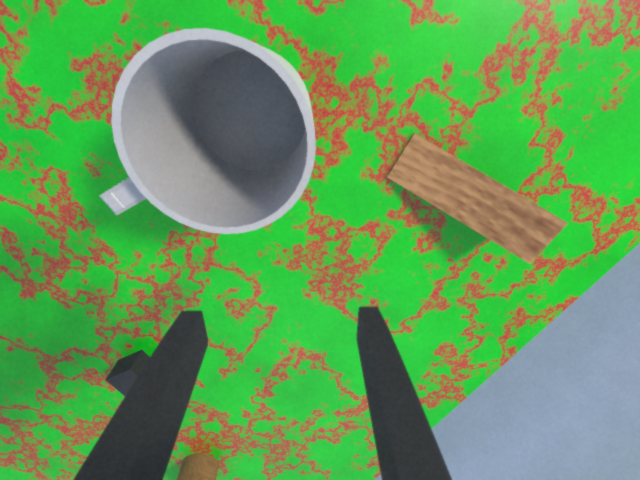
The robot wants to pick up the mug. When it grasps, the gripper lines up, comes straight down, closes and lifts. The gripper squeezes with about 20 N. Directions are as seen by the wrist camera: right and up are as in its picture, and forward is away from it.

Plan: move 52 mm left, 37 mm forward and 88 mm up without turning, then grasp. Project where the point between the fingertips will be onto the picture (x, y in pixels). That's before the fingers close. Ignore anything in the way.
(182, 122)

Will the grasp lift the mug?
Yes.
